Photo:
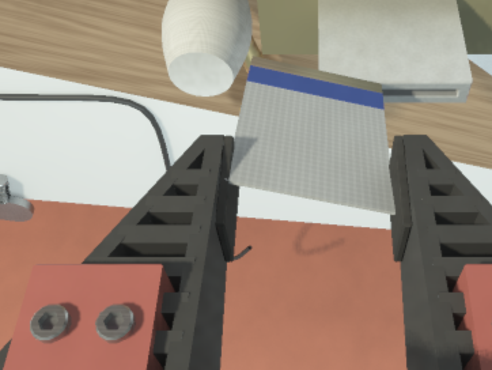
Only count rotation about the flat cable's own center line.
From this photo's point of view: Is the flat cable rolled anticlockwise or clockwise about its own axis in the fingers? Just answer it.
Clockwise
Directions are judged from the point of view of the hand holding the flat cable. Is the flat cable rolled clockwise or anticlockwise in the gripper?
Clockwise
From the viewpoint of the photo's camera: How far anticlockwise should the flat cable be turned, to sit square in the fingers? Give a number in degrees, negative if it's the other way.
13
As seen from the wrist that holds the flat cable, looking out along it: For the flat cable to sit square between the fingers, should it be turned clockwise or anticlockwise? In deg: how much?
13 deg anticlockwise
